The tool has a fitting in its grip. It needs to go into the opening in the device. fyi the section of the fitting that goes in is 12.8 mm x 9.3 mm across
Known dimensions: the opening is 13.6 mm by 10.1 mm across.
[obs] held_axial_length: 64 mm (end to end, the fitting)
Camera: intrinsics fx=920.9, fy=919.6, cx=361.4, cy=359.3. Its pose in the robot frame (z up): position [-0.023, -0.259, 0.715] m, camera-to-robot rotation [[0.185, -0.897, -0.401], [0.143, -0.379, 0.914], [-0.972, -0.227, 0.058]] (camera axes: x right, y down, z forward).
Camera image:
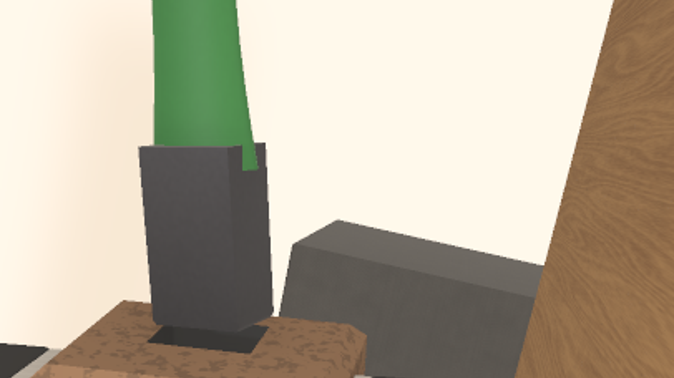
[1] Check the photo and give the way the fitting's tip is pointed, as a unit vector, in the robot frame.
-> [-0.97, -0.11, -0.22]
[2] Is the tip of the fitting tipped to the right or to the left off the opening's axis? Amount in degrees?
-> right, 3°
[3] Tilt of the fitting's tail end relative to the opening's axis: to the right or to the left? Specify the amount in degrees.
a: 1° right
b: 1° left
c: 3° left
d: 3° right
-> c
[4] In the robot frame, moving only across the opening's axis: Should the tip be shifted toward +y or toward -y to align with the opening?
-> -y
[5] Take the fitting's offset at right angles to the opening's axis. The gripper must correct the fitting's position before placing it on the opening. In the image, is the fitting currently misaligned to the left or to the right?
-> To the right
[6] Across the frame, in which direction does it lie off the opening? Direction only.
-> right
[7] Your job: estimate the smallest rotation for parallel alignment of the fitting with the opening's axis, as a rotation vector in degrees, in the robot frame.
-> [1, 5, -6]
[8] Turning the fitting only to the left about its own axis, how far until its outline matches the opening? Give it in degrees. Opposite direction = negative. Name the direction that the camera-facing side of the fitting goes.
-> -15
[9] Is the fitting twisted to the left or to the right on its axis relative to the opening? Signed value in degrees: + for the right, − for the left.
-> -15
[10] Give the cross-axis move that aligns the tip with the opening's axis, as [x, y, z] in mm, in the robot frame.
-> [0.0, -1.9, 0.1]
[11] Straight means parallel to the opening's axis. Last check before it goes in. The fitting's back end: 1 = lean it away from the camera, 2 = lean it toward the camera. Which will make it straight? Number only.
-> 2
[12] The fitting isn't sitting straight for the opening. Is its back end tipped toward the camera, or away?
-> Away
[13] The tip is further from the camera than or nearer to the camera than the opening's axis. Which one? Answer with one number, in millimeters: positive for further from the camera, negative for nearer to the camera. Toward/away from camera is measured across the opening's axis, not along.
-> 1.8
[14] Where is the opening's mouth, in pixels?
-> (209, 334)
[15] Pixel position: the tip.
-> (214, 320)
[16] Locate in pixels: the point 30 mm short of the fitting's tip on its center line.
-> (198, 84)
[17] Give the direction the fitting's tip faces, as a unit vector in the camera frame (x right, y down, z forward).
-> [0.02, 0.96, 0.28]
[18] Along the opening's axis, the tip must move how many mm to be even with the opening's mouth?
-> 1.2 mm
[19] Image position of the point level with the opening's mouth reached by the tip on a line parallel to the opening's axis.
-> (214, 329)
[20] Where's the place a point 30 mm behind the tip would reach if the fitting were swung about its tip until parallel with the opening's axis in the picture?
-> (212, 86)
